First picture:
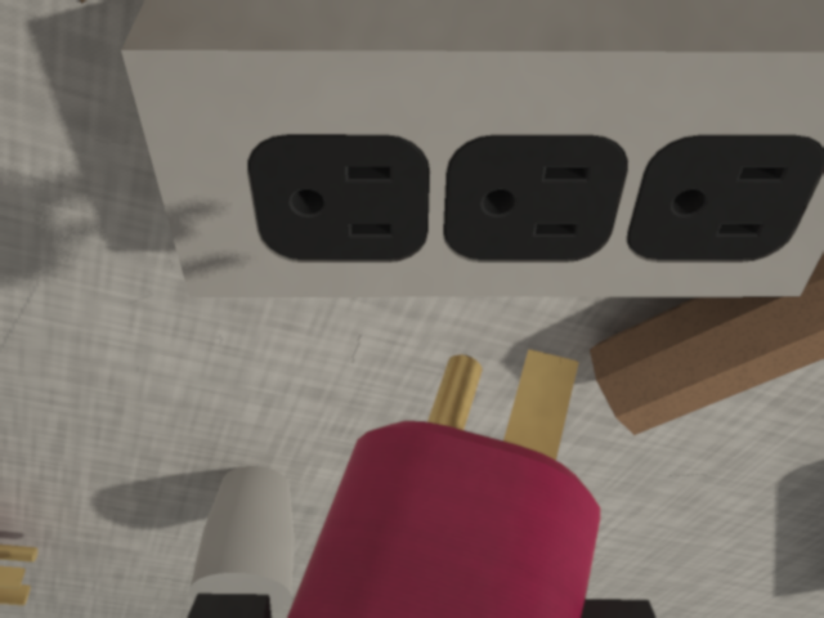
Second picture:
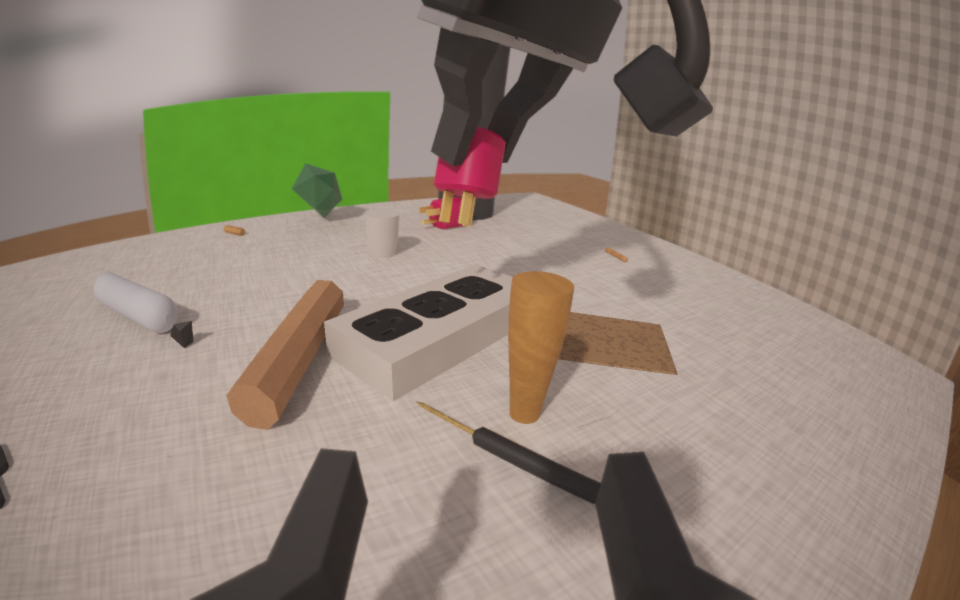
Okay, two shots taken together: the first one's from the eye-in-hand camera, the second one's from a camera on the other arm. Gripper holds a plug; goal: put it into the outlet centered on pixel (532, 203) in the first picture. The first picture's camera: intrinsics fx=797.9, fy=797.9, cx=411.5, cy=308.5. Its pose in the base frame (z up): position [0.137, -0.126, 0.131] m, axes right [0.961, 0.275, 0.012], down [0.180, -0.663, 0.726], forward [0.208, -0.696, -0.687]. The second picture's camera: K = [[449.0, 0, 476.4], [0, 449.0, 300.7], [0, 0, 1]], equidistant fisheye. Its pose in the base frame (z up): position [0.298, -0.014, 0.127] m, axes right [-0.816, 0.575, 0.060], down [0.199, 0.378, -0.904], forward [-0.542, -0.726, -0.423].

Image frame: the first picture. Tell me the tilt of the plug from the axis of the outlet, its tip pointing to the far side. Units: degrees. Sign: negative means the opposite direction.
-3.4

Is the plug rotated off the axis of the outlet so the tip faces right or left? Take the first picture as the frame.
Right

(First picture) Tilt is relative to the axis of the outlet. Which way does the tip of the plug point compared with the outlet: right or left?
Right

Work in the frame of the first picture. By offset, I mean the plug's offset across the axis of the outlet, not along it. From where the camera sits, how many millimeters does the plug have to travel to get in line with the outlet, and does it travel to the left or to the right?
7 mm, to the right

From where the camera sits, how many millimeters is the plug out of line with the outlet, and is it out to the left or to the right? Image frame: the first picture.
7 mm, to the left

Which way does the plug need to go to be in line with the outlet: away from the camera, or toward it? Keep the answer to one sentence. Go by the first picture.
It needs to go away from the camera.

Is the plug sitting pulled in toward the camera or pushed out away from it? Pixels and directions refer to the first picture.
Pulled in toward the camera, 10 mm.

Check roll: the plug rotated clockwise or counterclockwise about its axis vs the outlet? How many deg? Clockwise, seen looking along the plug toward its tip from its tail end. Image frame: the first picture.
Counterclockwise, 0.9°

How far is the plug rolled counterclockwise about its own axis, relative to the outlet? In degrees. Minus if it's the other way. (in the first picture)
0.9
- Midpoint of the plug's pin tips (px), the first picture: [509, 373]
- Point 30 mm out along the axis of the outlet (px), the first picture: [555, 328]
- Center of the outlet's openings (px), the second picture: [434, 303]
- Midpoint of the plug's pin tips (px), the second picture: [459, 224]
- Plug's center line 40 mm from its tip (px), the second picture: [471, 150]
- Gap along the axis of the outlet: 45 mm
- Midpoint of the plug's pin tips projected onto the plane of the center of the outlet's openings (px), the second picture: [455, 303]
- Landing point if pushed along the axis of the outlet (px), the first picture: [484, 167]

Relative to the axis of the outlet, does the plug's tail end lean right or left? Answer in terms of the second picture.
Right
